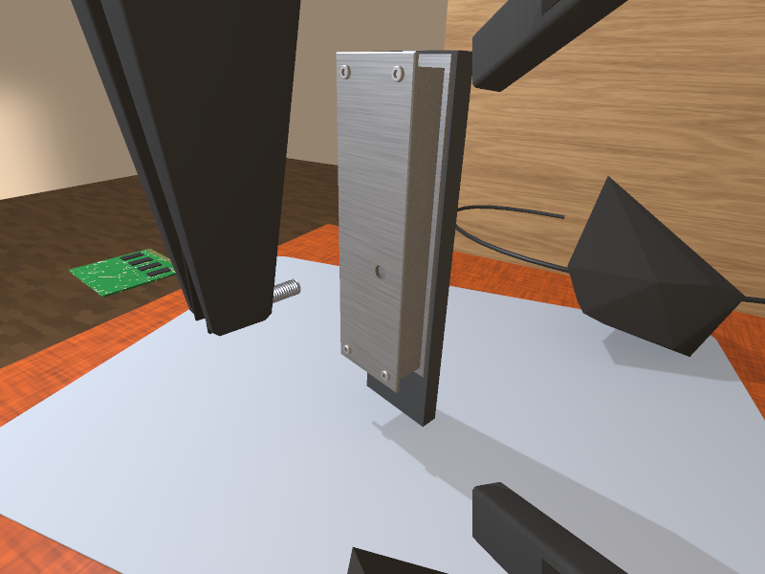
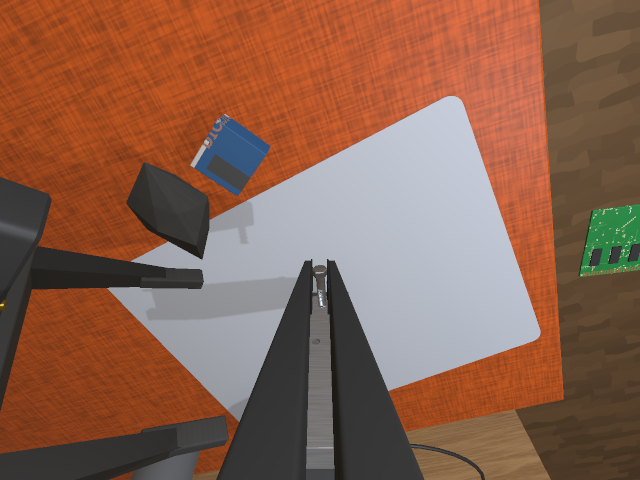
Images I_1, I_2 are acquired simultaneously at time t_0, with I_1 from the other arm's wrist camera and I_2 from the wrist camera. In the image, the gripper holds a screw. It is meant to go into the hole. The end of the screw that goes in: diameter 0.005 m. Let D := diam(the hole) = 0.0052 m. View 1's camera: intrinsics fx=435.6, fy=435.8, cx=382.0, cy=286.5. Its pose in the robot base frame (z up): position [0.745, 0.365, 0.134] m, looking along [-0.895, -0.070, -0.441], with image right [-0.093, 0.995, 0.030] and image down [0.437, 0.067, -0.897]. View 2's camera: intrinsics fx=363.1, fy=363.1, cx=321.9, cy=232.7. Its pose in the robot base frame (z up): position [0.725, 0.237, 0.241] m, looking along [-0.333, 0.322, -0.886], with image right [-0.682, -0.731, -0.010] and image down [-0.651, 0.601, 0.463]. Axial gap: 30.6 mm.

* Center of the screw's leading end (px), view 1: (296, 286)
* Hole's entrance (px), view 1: (380, 272)
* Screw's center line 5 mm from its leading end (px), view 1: (282, 291)
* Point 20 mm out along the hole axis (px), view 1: (334, 289)
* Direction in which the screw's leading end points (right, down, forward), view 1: [0.70, -0.30, 0.65]
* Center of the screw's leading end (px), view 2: (322, 304)
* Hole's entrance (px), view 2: (315, 341)
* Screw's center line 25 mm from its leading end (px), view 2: (319, 268)
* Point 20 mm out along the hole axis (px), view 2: (314, 316)
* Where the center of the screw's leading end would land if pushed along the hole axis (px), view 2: (323, 344)
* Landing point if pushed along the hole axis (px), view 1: (370, 261)

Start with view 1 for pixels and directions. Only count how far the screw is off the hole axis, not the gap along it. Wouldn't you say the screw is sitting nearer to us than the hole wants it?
No

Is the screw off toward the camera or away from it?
away
